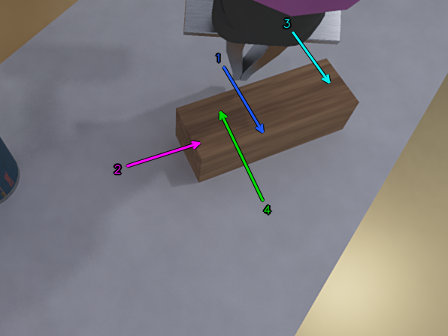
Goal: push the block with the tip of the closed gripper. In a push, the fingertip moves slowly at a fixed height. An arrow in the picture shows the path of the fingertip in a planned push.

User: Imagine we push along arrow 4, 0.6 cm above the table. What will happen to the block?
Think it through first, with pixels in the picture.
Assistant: The push goes from (262, 200) to (220, 112).
In the picture, it goes mostly up.
The center of mass is at (263, 119). Projected to the push's height, it's at (260, 128).
The push's line passes left of the center of mass.
Pushing up, left of the center of mass, turns it clockwise.
Answer: It slides, and turns clockwise by about 40° (seen from above).
